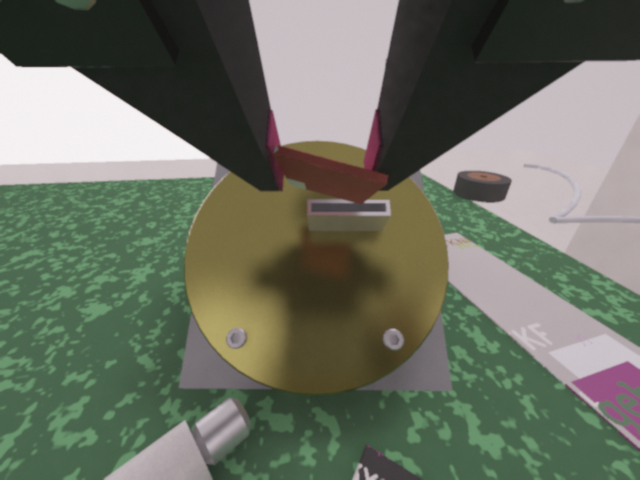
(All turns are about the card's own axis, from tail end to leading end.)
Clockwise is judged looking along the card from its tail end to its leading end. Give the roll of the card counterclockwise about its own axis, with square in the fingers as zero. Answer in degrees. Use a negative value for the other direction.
-15
